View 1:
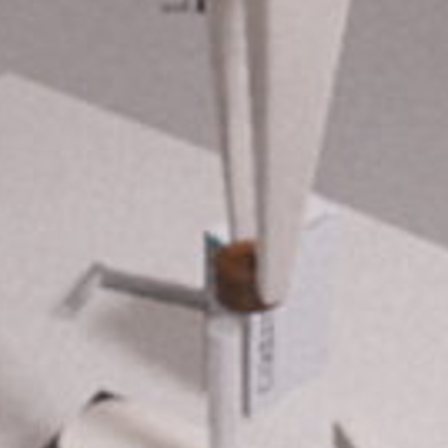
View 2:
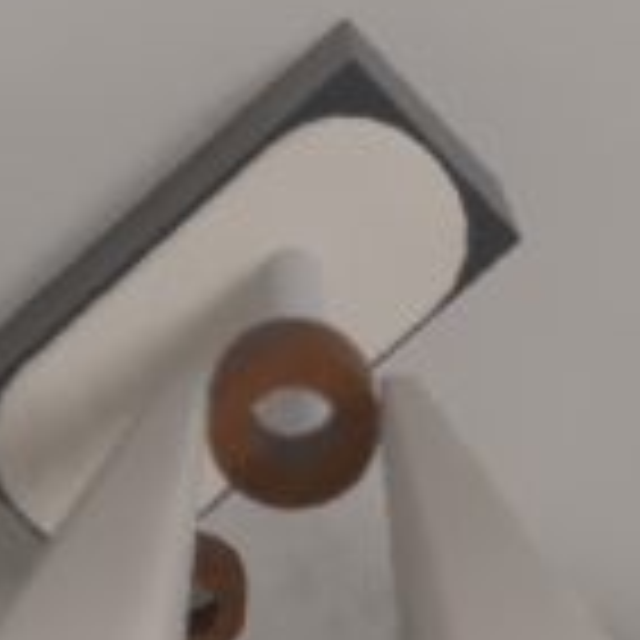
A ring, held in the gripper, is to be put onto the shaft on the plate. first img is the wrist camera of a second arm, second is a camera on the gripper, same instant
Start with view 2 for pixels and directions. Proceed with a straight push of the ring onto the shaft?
Not yet. Shift the ring 5.7 mm away from the viewer. Then slide it straight on.
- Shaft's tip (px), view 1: [223, 327]
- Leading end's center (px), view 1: [249, 293]
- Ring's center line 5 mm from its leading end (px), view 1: [249, 273]
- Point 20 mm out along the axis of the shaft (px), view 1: [223, 247]
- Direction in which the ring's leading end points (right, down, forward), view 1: [0.03, 0.82, 0.58]
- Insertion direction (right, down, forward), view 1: [0.03, 0.82, 0.58]
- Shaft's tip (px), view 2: [295, 424]
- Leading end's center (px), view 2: [292, 395]
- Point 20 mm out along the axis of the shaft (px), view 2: [297, 513]
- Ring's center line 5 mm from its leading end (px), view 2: [292, 415]
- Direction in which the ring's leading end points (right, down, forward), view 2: [-0.02, -0.21, 0.98]
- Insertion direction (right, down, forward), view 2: [-0.02, -0.21, 0.98]
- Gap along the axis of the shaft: 7.2 mm
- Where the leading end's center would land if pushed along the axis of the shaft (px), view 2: [291, 366]
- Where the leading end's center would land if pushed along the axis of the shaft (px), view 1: [249, 321]
